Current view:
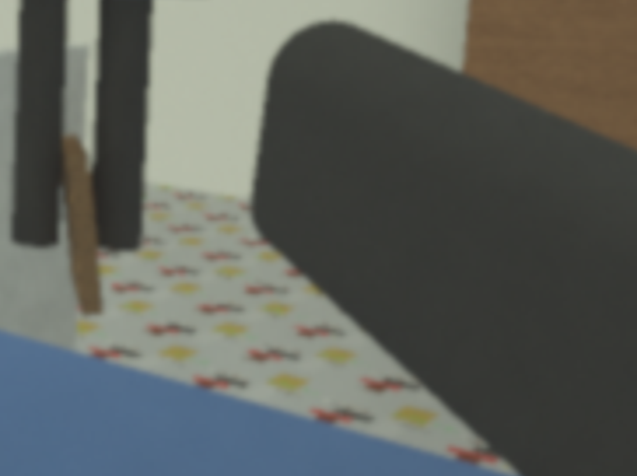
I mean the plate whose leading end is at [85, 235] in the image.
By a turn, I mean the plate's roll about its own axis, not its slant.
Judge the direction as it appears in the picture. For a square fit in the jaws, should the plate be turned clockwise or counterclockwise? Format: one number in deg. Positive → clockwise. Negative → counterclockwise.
+8
